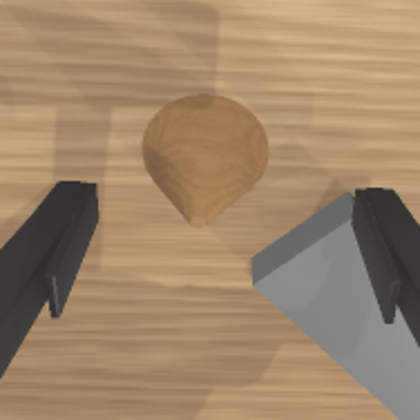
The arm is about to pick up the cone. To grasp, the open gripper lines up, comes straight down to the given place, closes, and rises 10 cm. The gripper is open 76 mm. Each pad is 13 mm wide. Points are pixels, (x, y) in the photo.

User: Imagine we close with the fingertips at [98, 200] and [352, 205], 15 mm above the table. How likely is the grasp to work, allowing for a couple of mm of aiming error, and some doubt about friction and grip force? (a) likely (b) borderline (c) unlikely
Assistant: b
